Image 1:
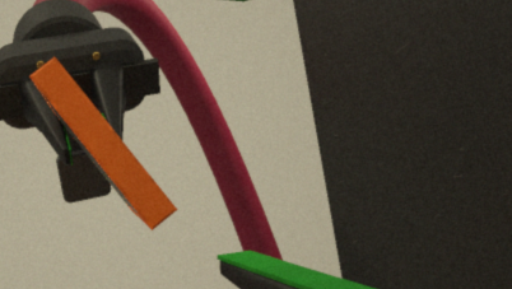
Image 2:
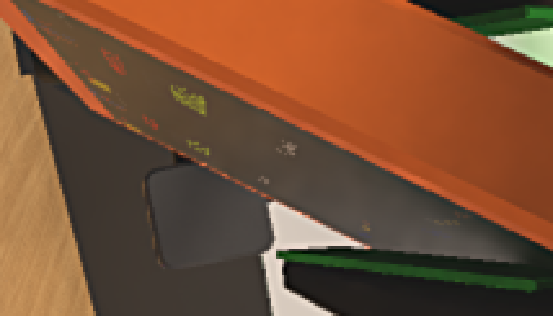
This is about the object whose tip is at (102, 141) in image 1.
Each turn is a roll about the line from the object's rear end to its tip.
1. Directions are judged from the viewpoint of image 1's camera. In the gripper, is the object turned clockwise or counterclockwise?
counterclockwise
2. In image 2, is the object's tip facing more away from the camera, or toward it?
away
